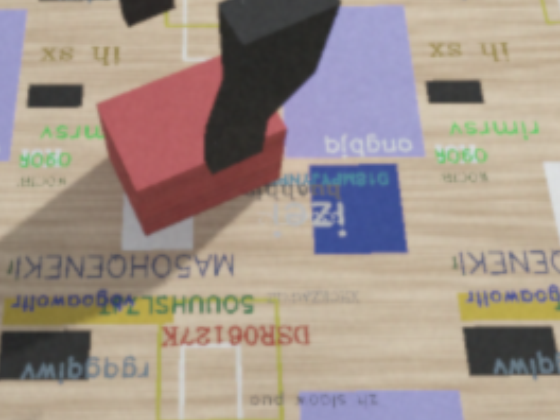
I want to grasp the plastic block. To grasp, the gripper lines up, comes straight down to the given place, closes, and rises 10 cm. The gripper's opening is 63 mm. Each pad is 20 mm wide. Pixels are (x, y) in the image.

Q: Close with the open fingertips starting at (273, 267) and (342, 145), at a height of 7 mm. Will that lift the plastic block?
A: No.
